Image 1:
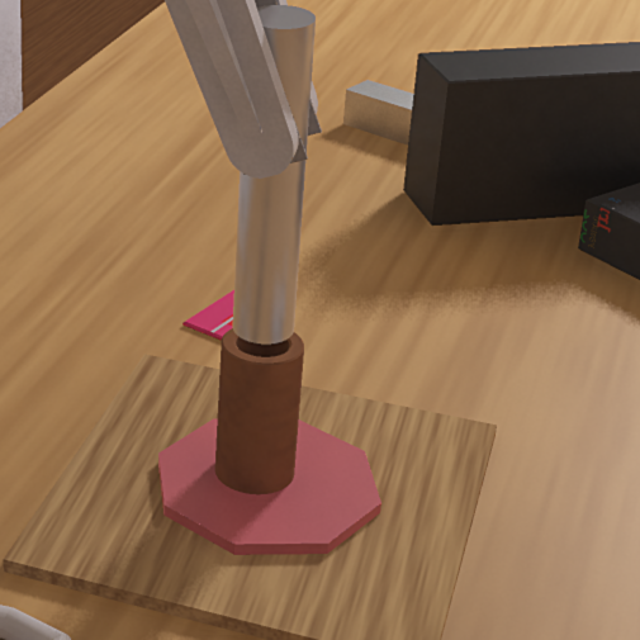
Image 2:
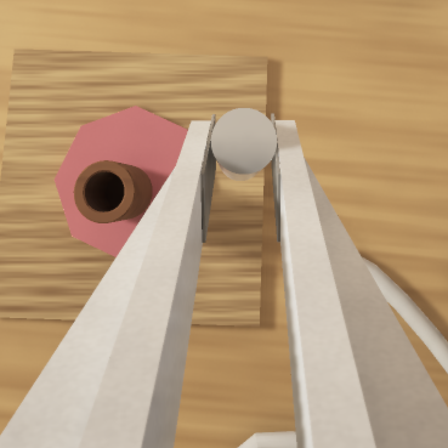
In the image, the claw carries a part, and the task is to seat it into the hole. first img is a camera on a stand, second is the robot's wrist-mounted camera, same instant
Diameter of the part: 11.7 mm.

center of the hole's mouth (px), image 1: (262, 342)
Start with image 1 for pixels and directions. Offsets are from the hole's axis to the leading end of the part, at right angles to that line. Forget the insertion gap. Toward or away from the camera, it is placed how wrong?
Too much toward the camera
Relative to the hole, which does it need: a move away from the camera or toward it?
away
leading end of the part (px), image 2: (240, 158)
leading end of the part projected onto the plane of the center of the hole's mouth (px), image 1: (255, 449)
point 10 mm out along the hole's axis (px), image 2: (96, 191)
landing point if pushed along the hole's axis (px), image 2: (243, 162)
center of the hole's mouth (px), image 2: (104, 191)
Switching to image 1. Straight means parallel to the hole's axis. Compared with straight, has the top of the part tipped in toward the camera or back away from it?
It has tipped 2 degrees in toward the camera.
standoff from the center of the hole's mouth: 28.1 mm
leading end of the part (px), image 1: (263, 327)
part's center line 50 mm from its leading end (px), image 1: (277, 84)
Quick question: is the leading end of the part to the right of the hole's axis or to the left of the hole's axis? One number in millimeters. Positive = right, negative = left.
-0.1
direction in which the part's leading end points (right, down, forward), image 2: [-0.03, 0.21, 0.98]
